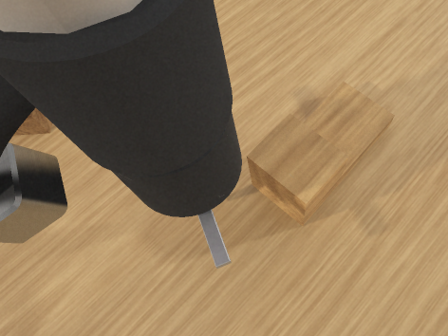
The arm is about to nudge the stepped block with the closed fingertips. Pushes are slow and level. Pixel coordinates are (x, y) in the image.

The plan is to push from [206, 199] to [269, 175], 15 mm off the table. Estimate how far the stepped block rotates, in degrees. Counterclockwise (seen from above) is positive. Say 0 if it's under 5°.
0
